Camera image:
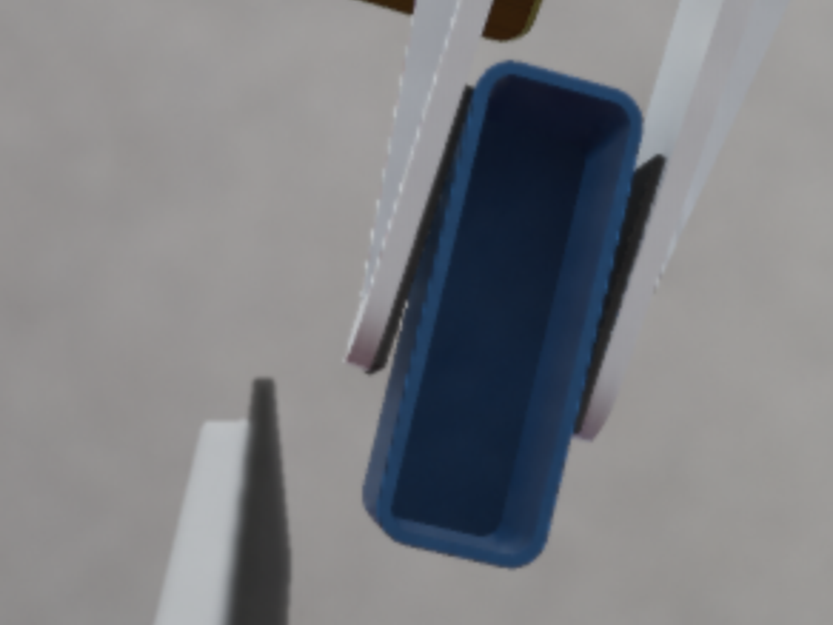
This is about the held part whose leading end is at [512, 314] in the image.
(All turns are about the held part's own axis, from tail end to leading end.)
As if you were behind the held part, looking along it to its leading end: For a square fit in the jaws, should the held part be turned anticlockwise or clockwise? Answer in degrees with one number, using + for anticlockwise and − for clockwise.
+4
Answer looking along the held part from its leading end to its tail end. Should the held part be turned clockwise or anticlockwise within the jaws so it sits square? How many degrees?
4 deg clockwise
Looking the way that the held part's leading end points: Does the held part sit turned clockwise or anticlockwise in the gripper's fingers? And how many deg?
4 deg clockwise
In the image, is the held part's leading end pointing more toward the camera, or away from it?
Toward
